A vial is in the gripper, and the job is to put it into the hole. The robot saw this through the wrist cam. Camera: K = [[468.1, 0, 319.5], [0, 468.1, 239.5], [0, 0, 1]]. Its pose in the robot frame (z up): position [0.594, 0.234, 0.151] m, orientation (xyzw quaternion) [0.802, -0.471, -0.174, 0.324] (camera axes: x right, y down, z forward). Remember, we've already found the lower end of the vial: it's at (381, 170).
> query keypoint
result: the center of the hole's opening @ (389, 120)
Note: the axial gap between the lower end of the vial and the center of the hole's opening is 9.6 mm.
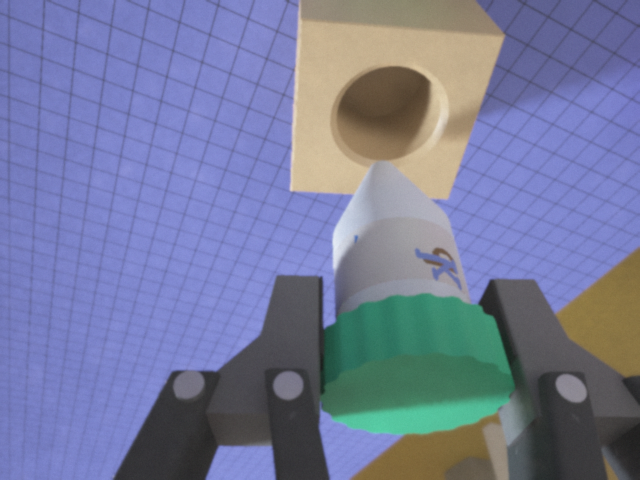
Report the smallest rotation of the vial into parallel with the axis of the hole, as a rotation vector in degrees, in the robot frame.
[-1, 5, 0]
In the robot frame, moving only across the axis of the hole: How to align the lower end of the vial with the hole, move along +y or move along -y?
+y
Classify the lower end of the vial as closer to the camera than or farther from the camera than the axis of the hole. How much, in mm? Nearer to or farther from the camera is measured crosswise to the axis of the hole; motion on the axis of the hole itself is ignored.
8 mm farther
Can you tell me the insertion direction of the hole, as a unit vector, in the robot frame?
[0.00, 0.00, -1.00]
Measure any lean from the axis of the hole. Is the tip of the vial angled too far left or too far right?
Too far right
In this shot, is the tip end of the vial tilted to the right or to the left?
It's tilted to the right.
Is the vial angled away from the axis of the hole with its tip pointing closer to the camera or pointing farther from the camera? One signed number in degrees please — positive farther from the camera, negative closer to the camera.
-4
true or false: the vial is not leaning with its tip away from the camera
true
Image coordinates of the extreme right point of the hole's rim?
(441, 105)
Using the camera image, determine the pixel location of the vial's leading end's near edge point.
(379, 161)
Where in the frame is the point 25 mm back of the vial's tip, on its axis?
(391, 240)
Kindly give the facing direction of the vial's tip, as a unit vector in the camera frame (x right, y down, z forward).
[0.00, -0.74, 0.67]
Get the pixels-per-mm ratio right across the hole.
3.8
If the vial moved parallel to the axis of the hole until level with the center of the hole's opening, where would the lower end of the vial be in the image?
(377, 150)
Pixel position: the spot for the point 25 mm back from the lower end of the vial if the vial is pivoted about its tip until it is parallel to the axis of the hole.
(395, 234)
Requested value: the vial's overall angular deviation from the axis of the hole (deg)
5
